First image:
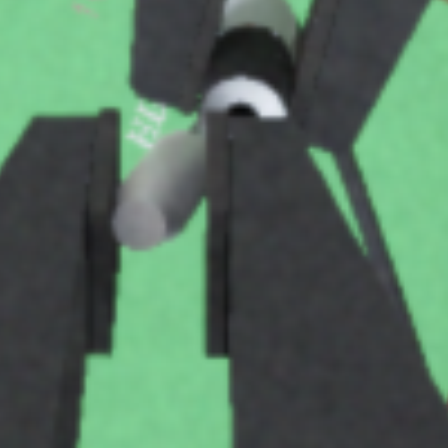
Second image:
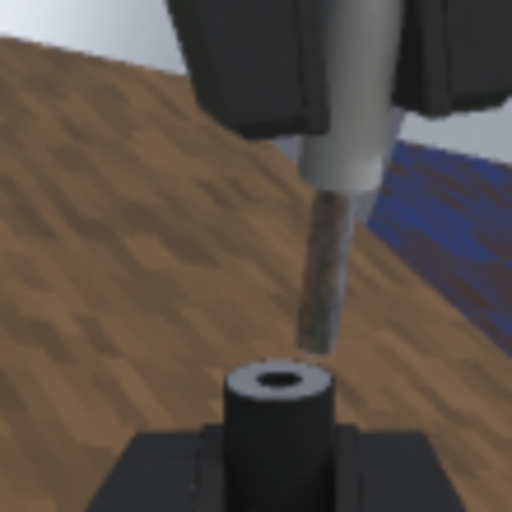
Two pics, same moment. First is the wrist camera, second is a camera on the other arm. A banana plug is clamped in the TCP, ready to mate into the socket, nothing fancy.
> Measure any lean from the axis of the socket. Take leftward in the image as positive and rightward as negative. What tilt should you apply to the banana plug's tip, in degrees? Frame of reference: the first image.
6°
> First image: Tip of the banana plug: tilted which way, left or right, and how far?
6° to the right
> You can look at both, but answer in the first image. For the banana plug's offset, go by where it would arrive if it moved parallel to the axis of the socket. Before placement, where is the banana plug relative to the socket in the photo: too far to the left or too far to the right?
It's too far to the left.
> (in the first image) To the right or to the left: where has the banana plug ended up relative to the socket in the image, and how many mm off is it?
To the left, 3.5 mm
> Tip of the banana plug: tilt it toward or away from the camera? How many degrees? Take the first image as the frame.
Toward, 8°
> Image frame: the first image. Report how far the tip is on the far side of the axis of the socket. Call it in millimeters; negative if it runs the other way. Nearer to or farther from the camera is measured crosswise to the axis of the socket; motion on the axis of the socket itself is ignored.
0.9
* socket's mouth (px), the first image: [241, 119]
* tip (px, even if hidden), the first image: [209, 129]
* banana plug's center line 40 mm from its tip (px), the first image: [142, 220]
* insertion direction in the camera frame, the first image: [0.09, -0.20, 0.98]
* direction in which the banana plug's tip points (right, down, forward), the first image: [0.17, -0.05, 0.98]
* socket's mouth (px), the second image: [278, 380]
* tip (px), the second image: [314, 350]
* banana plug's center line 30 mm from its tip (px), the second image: [354, 53]
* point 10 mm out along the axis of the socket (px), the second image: [278, 280]
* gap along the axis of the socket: 2.5 mm
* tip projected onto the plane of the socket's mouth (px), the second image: [314, 375]
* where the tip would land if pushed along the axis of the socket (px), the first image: [211, 121]
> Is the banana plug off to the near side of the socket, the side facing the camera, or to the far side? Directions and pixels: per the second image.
far
